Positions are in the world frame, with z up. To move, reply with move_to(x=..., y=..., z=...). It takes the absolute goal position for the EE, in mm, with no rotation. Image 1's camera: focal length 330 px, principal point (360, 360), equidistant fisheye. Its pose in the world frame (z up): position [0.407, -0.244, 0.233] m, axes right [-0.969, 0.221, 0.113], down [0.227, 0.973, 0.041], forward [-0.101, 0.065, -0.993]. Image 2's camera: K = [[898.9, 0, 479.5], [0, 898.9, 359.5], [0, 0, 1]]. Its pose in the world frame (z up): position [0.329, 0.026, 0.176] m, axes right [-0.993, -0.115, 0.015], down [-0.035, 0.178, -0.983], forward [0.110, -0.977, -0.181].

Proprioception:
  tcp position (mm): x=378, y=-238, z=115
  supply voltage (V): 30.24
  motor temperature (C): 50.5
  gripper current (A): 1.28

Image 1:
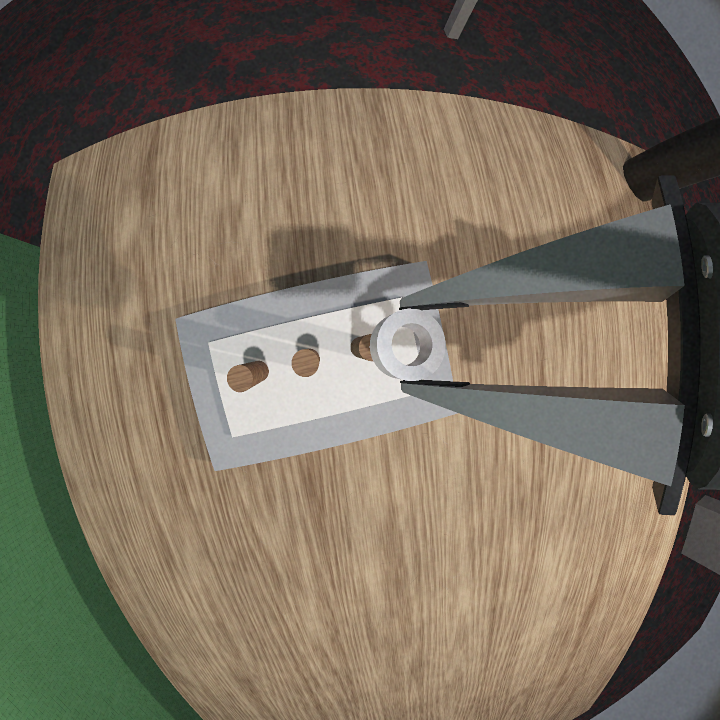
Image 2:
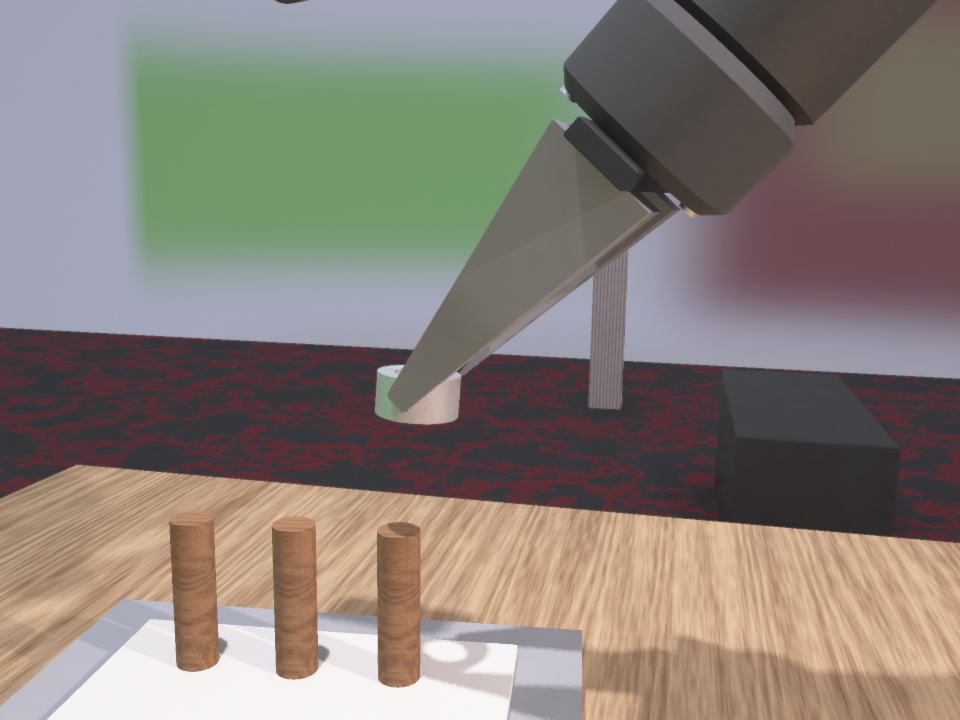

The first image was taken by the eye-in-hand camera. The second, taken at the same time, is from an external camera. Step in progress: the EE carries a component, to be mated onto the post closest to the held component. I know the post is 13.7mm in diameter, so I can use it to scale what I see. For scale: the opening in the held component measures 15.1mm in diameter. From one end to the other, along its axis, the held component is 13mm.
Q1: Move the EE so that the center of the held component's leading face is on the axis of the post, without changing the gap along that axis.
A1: move_to(x=384, y=-239, z=115)
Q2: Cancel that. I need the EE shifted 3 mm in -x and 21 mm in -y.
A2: move_to(x=375, y=-259, z=115)
